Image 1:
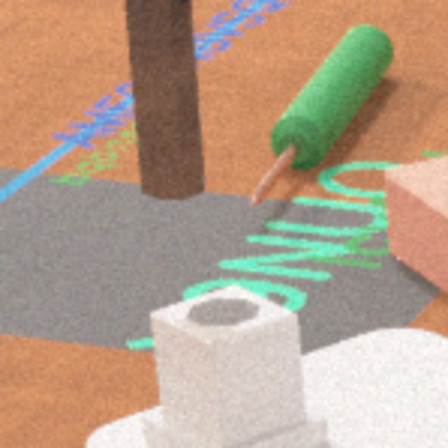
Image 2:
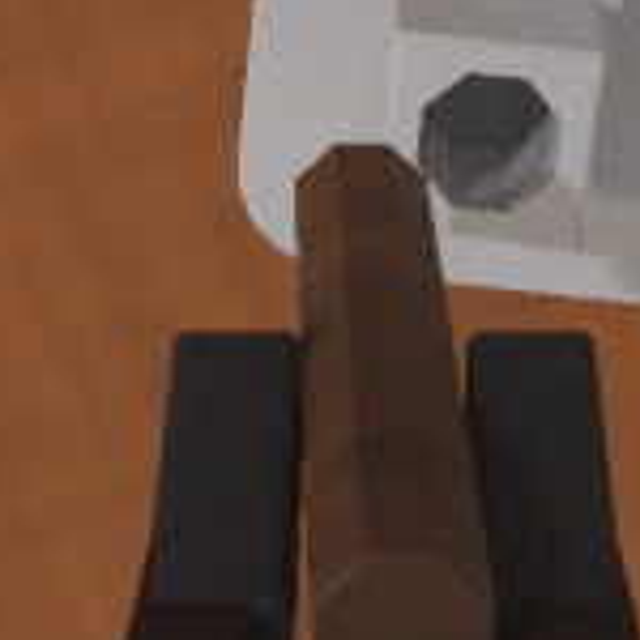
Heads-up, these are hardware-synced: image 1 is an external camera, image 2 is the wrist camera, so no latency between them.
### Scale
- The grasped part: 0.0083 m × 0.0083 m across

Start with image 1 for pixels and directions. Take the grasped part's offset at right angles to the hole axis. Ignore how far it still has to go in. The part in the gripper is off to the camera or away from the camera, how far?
Away from the camera, 7 mm.

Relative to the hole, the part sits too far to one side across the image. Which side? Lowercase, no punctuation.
left

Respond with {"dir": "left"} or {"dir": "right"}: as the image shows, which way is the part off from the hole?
{"dir": "left"}

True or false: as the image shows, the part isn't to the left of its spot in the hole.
False

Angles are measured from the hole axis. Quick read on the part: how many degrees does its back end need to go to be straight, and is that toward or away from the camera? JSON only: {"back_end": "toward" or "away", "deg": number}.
{"back_end": "away", "deg": 2}
